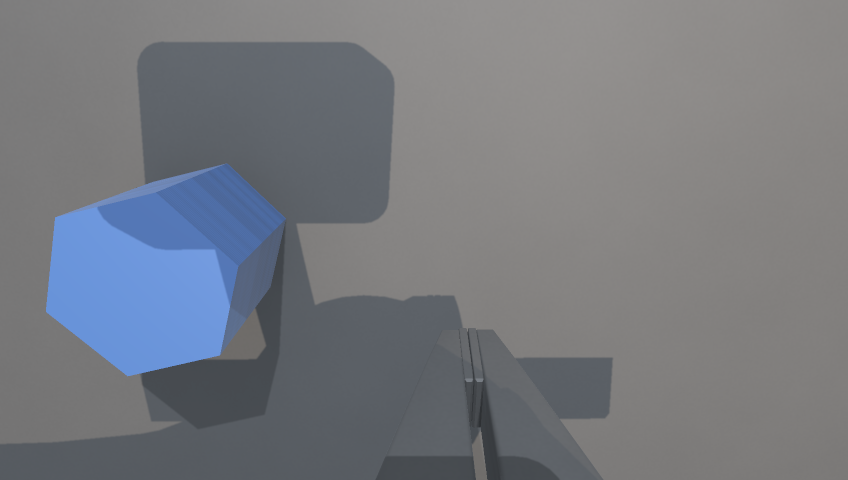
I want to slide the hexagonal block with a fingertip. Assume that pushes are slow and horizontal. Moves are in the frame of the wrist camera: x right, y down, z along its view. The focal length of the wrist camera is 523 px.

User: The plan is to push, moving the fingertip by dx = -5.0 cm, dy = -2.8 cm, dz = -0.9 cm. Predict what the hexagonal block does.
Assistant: It slides, and turns counterclockwise by about 25° (seen from above).
